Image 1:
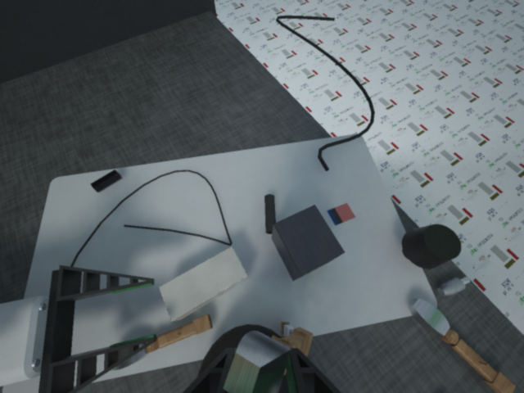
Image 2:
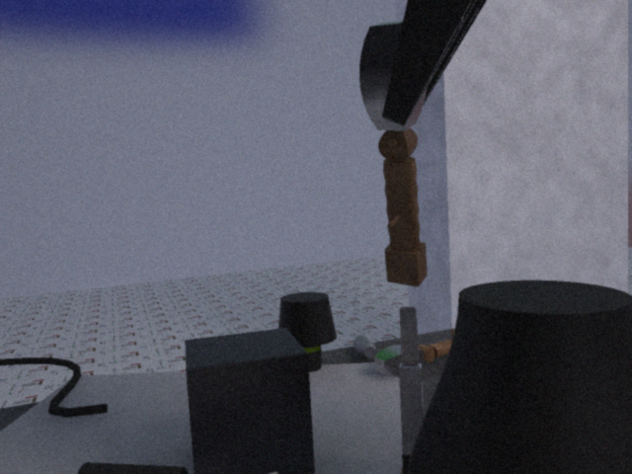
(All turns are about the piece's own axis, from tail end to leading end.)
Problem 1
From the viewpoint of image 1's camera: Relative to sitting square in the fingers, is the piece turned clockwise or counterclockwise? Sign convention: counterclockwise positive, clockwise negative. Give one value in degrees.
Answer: -22

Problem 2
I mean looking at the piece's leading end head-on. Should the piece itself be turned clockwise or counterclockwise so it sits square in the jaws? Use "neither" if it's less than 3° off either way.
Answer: Clockwise

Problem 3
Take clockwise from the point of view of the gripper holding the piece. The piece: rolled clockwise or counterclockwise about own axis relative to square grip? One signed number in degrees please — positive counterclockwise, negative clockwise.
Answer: -22

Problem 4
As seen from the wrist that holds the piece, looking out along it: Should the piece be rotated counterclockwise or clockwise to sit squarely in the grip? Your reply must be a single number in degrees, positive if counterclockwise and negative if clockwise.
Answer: +22
